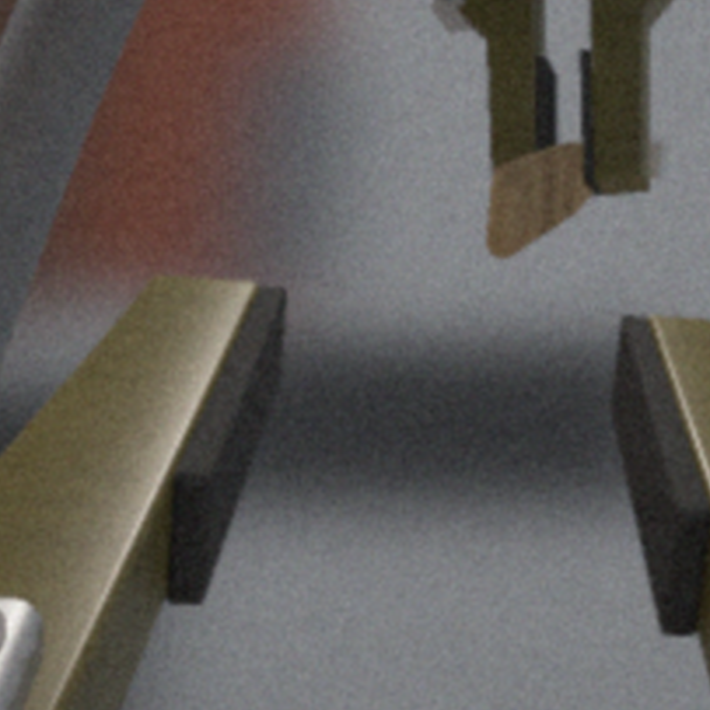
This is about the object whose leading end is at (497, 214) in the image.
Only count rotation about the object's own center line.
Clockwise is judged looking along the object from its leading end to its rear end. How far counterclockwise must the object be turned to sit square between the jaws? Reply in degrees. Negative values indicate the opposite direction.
13
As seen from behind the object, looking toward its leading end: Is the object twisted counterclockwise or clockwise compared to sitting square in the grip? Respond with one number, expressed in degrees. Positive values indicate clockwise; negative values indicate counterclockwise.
-13
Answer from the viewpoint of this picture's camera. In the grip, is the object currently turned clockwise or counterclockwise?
Clockwise
